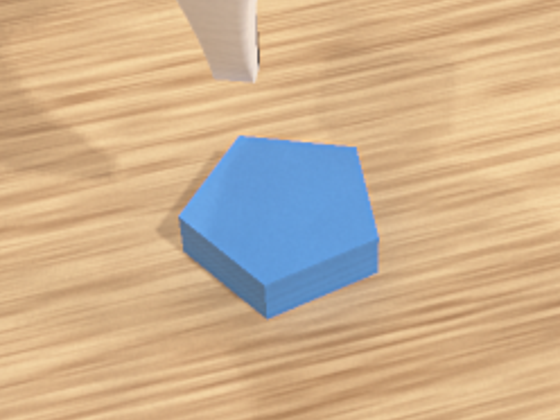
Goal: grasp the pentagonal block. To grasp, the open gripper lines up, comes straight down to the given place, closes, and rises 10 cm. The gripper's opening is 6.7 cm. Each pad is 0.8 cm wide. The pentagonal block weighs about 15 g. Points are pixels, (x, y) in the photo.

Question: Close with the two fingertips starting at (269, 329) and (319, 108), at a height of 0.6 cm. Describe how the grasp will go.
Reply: It's held firmly, and lifts cleanly.
